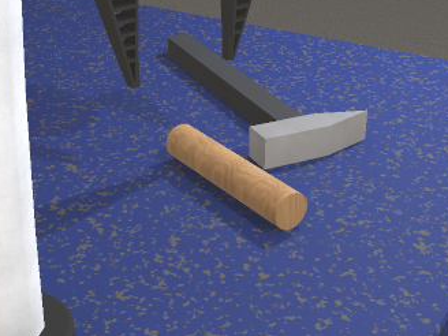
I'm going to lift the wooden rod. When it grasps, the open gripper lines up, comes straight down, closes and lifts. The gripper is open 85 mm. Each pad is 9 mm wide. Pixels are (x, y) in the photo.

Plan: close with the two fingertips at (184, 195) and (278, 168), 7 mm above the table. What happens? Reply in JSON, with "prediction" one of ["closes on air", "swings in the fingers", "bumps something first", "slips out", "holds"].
{"prediction": "holds"}
